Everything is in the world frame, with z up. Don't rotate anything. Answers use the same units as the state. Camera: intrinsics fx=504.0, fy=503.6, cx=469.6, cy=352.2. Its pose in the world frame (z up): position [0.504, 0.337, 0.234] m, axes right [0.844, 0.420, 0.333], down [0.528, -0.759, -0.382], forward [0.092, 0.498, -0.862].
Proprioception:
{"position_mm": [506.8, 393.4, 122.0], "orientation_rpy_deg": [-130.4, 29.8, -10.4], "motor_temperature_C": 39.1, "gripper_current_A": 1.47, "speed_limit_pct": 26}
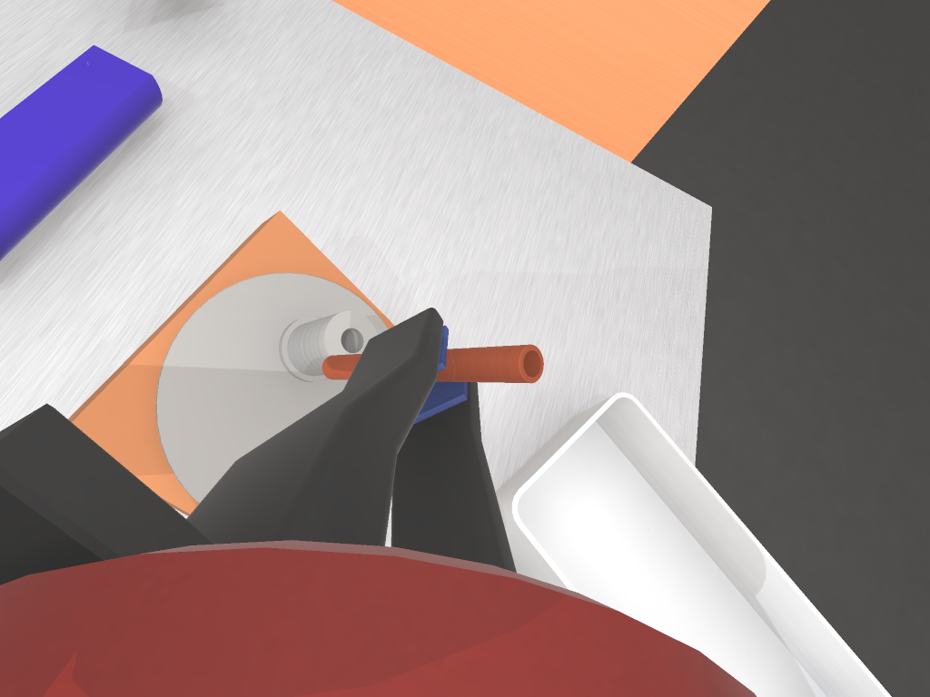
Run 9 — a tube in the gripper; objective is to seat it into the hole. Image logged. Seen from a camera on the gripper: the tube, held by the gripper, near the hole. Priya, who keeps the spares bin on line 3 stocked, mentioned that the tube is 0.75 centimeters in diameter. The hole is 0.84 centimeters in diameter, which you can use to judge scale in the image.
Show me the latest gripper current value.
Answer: 1.47 A
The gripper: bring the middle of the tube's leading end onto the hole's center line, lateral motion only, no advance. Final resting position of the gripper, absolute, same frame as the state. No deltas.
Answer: [509.1, 407.7, 120.8]
